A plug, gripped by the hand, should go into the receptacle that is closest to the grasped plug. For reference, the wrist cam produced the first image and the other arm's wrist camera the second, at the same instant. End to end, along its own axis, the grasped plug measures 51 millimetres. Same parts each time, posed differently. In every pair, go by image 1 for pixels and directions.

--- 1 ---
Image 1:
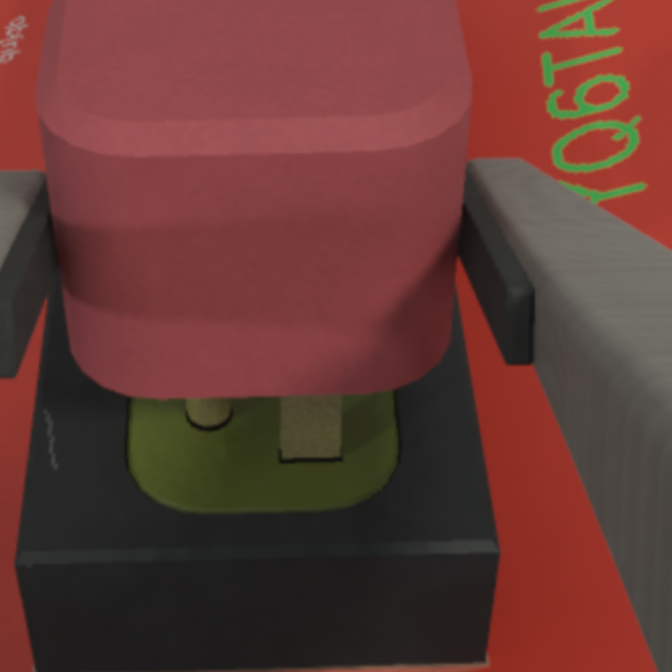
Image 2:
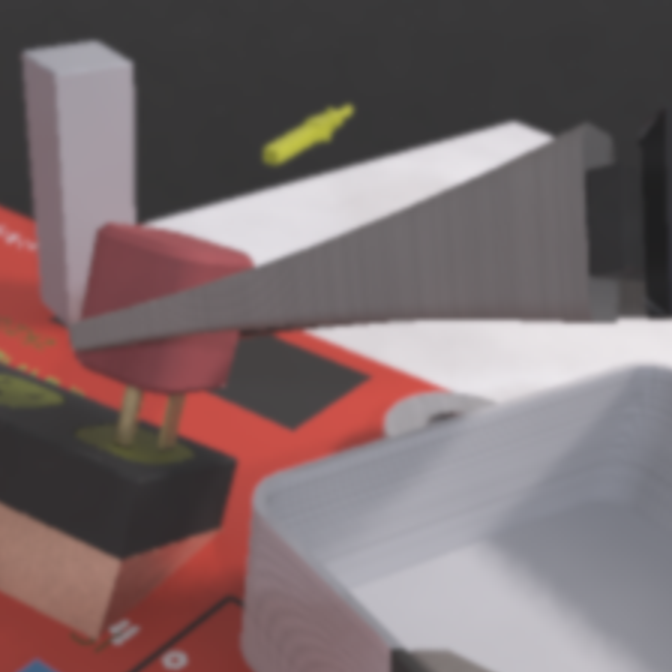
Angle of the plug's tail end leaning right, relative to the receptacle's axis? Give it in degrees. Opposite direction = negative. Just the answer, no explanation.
0
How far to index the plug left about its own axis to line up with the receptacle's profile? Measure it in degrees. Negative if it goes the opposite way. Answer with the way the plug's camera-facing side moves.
0
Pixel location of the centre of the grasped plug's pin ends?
x=262, y=411
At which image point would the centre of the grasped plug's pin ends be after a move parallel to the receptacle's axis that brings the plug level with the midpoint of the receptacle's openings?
x=262, y=412
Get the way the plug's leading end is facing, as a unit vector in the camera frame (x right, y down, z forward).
[0.02, 0.76, 0.65]

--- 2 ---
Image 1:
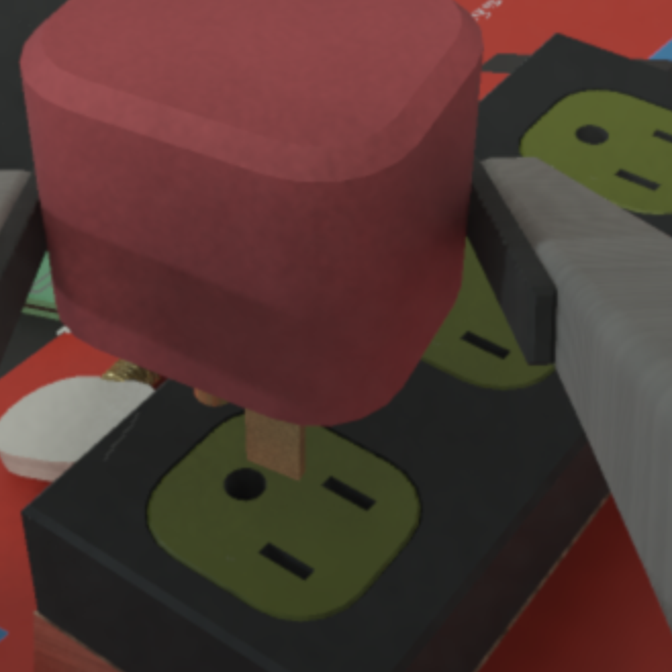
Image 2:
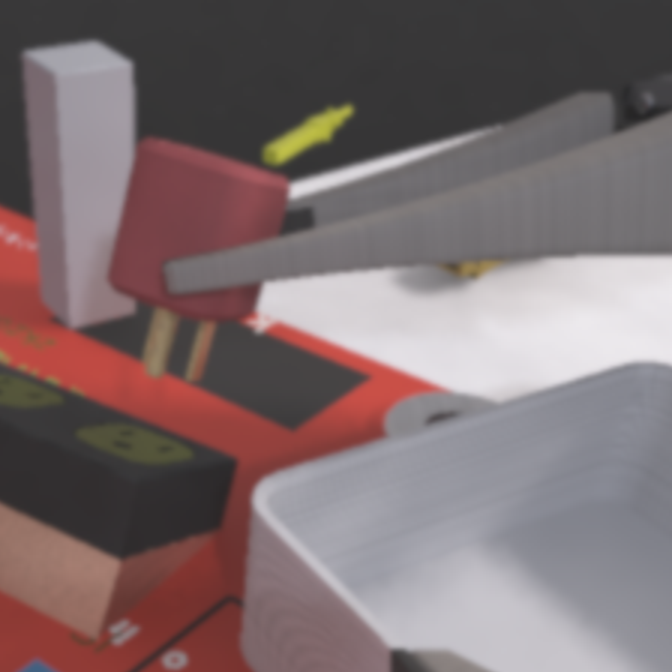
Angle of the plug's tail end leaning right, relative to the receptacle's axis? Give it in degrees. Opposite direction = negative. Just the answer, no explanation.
0
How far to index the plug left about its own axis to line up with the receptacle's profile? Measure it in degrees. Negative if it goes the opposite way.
9
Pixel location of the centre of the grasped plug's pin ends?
x=262, y=411
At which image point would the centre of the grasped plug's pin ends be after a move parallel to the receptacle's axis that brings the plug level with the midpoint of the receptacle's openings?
x=264, y=525
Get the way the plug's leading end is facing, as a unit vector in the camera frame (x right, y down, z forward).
[0.02, 0.76, 0.65]

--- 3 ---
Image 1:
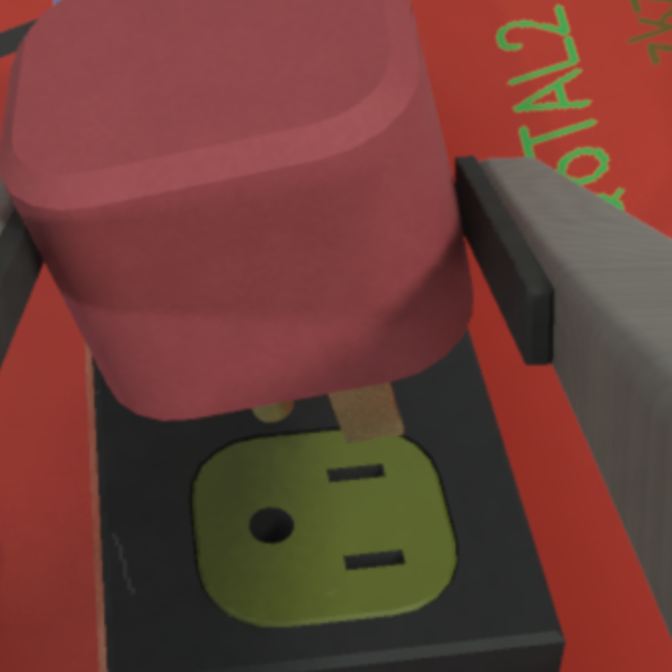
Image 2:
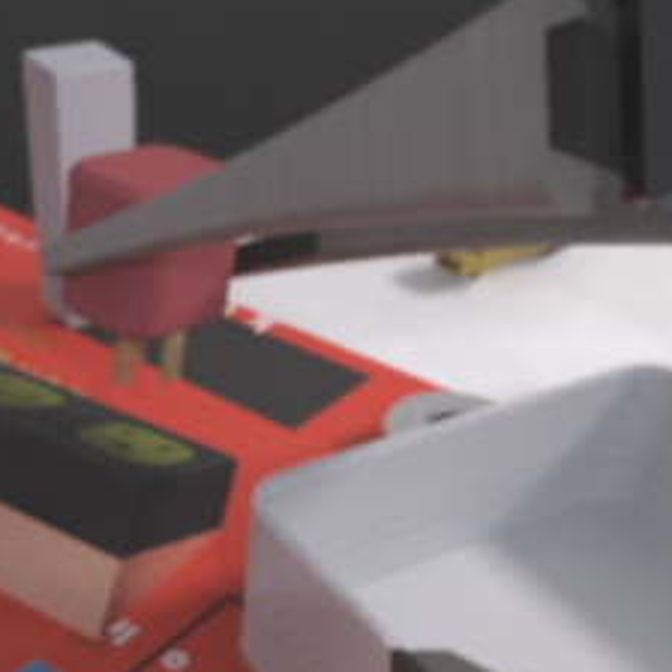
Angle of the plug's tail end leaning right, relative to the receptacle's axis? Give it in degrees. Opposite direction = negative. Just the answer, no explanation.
-13
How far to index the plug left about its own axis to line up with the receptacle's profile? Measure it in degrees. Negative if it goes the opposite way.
-6
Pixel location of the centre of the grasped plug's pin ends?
x=325, y=398
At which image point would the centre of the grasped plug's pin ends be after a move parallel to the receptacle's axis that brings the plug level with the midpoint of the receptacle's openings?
x=324, y=490
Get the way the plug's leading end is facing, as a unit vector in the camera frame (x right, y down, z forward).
[0.25, 0.69, 0.67]

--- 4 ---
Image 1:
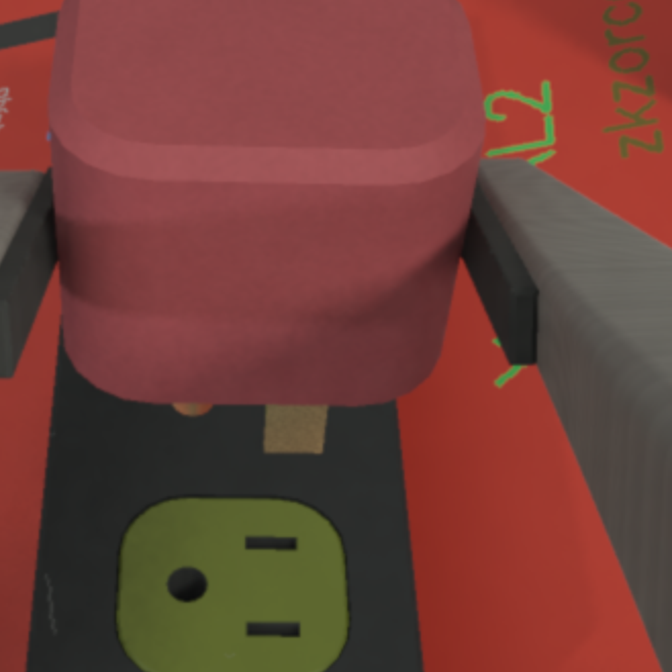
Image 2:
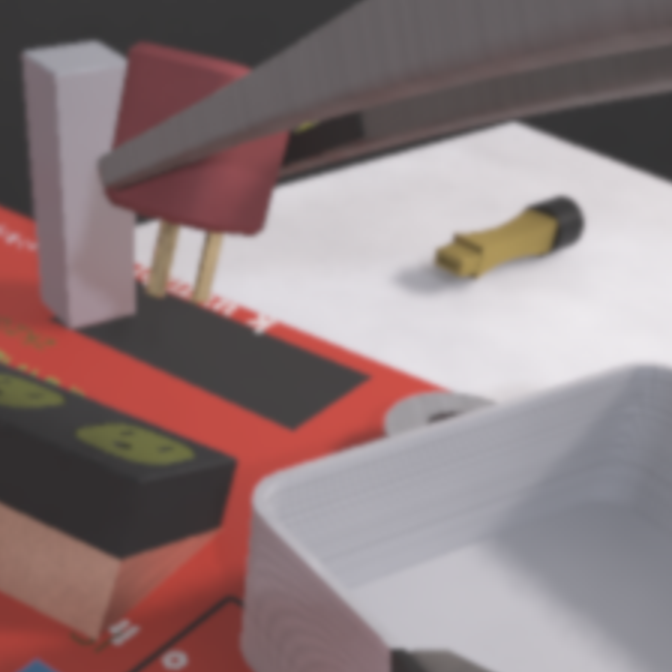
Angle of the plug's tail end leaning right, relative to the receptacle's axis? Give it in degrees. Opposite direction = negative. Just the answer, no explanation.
0
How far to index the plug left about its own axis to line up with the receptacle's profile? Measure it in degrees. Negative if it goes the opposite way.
0
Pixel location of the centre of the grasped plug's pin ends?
x=245, y=402
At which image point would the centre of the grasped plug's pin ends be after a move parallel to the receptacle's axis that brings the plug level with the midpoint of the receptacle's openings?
x=232, y=584
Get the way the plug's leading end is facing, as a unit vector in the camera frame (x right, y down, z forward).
[-0.05, 0.71, 0.70]

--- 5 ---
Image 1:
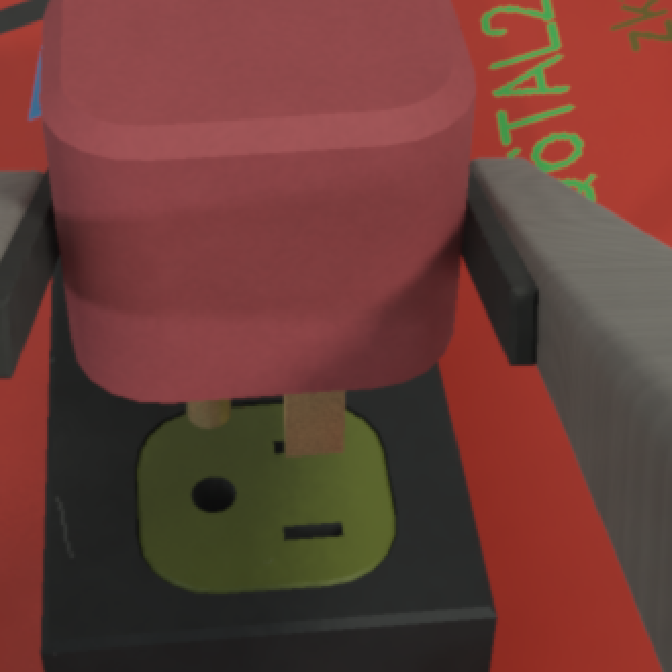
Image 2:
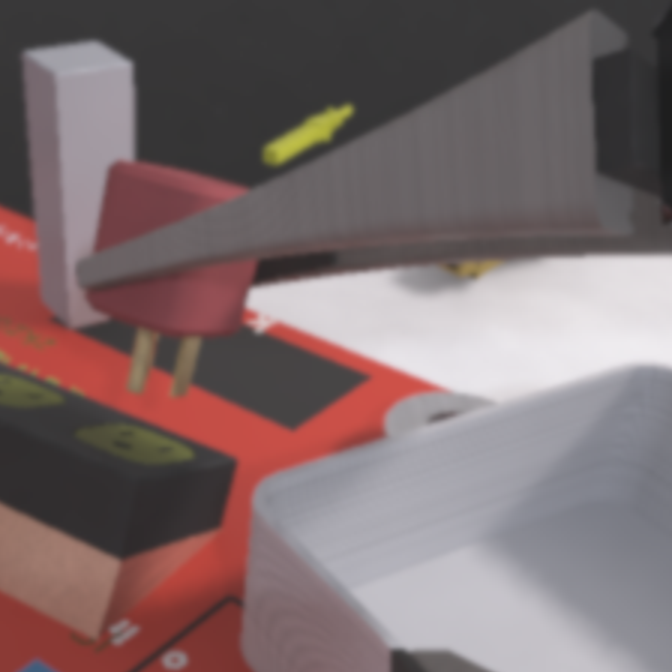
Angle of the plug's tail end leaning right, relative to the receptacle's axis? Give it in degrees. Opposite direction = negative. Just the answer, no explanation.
0
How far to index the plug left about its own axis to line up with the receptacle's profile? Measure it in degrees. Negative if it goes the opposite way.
0
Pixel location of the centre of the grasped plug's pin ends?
x=262, y=411
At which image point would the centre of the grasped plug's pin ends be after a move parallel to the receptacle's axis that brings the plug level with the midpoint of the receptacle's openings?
x=263, y=492
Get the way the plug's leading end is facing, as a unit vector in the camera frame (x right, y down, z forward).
[0.02, 0.76, 0.65]

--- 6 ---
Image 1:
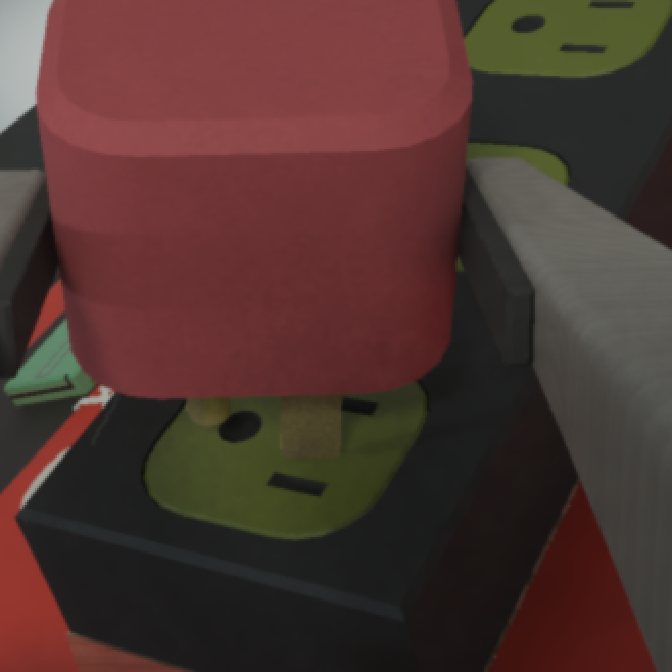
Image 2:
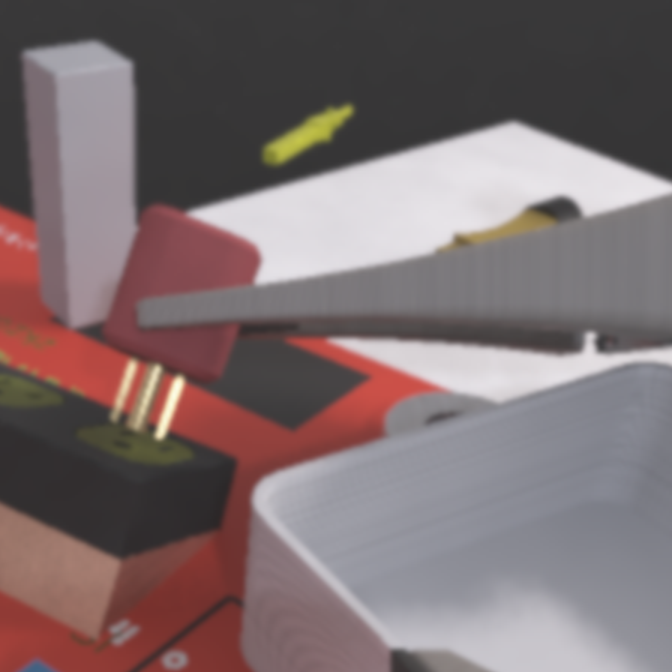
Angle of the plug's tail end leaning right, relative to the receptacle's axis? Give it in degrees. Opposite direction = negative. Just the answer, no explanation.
12
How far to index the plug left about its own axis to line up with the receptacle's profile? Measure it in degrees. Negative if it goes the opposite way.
30
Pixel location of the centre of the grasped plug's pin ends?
x=262, y=411
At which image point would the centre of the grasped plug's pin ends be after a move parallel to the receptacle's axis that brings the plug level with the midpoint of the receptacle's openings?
x=270, y=434
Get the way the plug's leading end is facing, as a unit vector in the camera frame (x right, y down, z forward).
[0.02, 0.76, 0.65]
